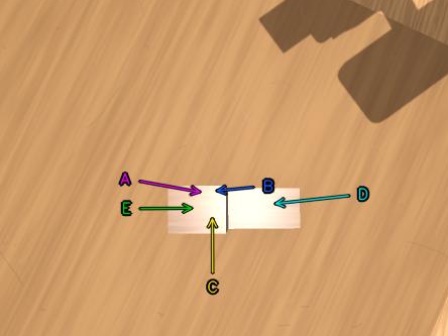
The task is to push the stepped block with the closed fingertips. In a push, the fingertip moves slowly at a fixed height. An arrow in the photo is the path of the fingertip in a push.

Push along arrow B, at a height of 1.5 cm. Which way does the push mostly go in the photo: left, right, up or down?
left

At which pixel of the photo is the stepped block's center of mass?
(216, 208)

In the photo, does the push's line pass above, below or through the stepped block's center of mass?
Above it

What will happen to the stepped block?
It slides, and turns counterclockwise by about 25° (seen from above).
